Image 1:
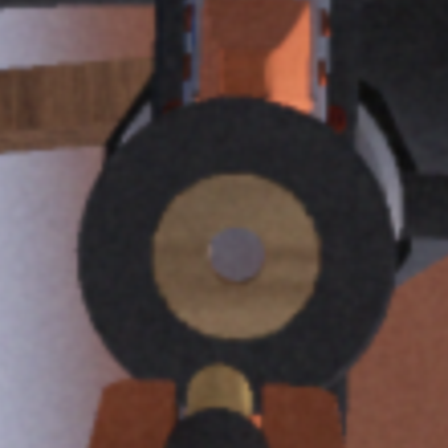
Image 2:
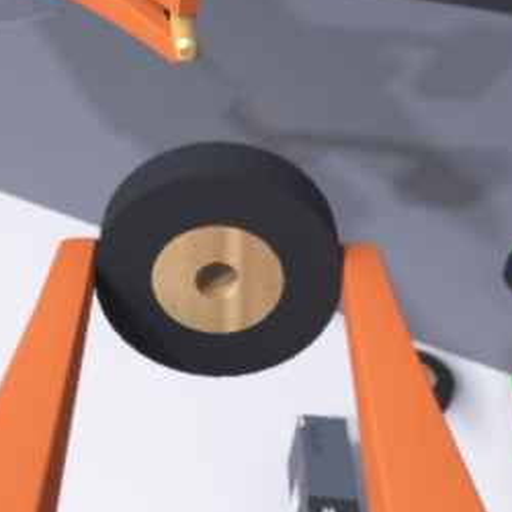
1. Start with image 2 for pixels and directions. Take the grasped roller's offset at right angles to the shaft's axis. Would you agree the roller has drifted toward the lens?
Yes
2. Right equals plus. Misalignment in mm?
0.7 mm
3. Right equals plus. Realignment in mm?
-0.7 mm
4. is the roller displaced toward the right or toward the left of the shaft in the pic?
toward the right
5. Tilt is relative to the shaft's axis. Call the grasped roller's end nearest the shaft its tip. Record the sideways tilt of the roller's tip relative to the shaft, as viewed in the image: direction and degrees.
Right, 5°
